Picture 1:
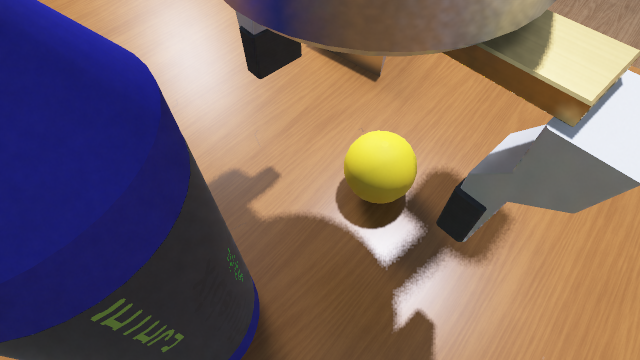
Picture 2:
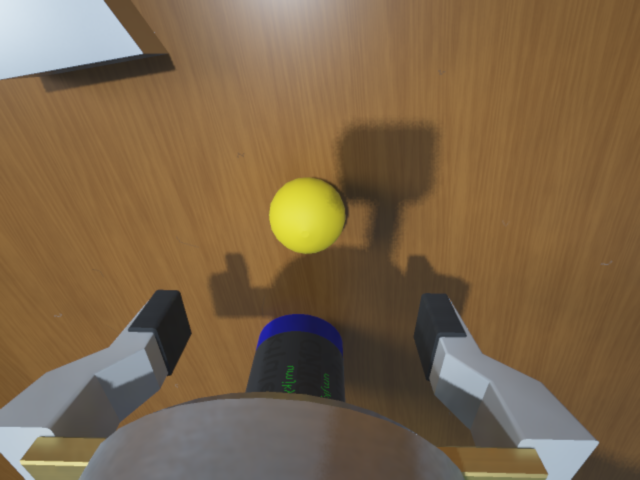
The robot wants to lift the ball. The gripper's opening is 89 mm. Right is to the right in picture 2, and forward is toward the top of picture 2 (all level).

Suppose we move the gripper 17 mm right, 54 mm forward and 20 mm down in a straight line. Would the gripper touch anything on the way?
No.
